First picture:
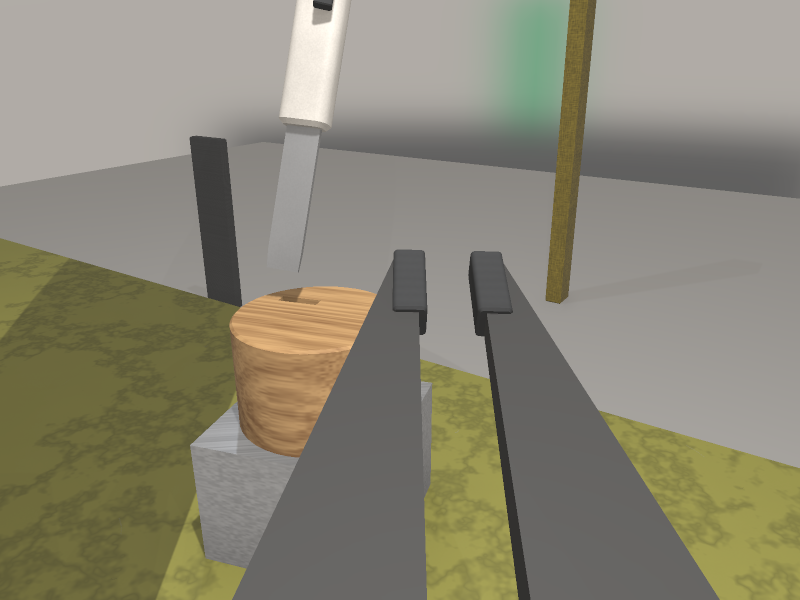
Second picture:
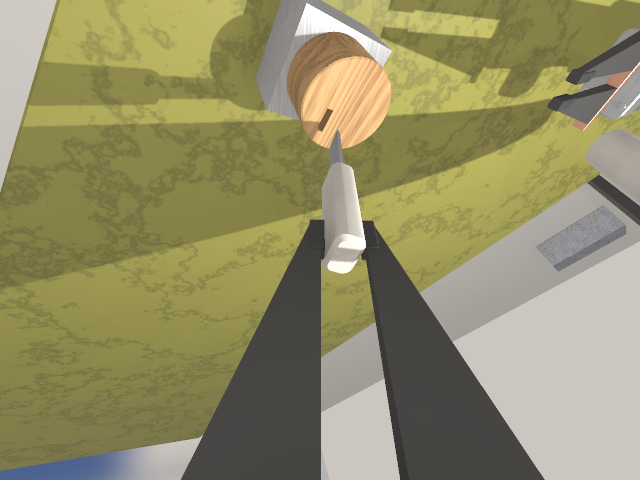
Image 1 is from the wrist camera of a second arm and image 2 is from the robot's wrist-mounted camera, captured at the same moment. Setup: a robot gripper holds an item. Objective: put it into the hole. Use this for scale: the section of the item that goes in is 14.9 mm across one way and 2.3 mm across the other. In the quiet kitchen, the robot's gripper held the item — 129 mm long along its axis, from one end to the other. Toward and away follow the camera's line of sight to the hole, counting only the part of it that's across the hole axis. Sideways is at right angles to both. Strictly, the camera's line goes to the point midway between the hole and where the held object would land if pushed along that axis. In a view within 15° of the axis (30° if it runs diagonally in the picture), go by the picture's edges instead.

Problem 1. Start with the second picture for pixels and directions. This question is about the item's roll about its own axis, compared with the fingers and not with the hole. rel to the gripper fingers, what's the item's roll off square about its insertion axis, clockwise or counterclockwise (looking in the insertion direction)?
clockwise
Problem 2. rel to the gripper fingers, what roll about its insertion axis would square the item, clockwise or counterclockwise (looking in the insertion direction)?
counterclockwise
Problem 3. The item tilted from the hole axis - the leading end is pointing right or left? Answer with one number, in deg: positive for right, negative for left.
9
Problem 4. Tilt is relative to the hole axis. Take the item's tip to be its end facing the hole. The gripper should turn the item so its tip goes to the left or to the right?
So the tip goes to the left.
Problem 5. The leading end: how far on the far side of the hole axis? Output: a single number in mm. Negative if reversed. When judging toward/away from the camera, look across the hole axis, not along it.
6.7
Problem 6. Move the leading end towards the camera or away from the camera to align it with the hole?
Towards
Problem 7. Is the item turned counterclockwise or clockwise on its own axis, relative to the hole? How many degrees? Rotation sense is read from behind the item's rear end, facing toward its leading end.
Counterclockwise, 4°
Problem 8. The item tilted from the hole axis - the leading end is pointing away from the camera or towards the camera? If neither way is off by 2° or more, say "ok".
Away
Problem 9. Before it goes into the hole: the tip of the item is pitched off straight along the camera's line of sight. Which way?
Away from the lens
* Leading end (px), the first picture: (282, 269)
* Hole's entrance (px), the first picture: (299, 300)
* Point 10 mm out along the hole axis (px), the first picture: (298, 278)
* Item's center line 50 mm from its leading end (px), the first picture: (300, 152)
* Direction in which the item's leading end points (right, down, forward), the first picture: [-0.16, 0.99, 0.05]
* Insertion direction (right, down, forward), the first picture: [0.00, 0.93, 0.36]
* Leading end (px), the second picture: (334, 138)
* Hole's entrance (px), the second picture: (324, 120)
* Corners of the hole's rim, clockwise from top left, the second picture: (327, 108), (333, 110), (322, 131), (316, 129)
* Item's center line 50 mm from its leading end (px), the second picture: (336, 170)
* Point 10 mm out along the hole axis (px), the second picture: (328, 127)
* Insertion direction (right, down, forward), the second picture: [-0.28, -0.76, 0.59]
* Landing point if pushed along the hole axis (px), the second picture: (327, 127)
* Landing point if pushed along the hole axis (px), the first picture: (285, 303)
